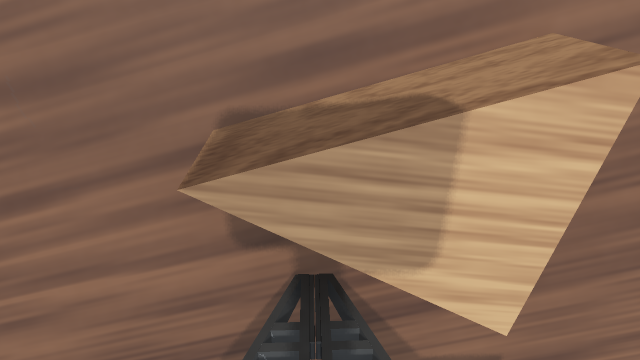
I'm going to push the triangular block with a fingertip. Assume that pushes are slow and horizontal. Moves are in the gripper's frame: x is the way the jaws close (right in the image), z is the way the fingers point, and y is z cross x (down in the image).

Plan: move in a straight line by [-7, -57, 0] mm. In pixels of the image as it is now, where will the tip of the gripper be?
[276, 84]

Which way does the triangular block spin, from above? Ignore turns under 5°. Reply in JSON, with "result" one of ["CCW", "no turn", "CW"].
{"result": "CW"}
